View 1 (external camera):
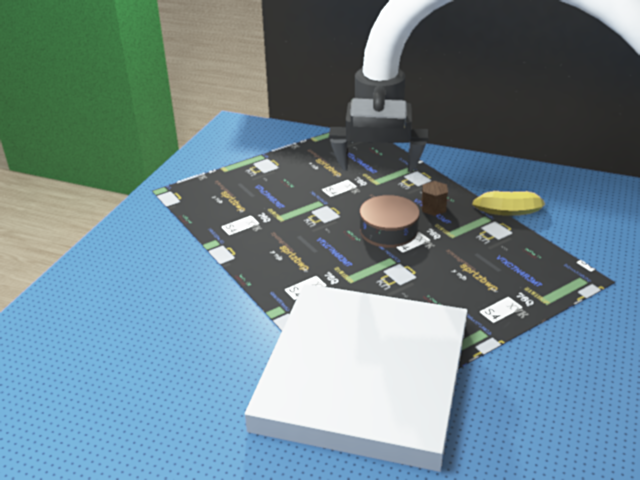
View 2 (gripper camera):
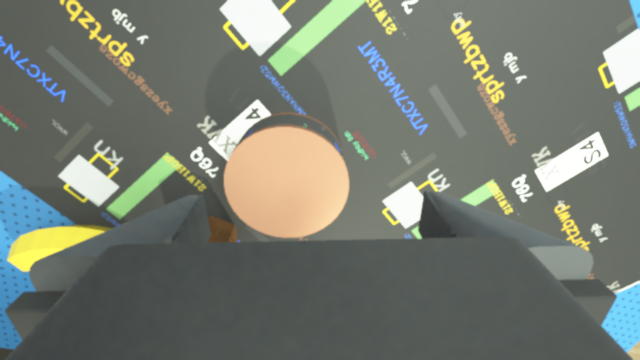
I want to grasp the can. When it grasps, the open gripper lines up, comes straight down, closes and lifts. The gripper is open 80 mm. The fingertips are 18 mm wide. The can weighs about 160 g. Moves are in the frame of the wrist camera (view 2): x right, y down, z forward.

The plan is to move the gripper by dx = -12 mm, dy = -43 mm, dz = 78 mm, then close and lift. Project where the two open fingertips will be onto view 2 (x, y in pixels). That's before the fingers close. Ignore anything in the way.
(231, 131) and (361, 129)

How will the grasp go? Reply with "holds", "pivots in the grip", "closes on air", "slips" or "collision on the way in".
closes on air
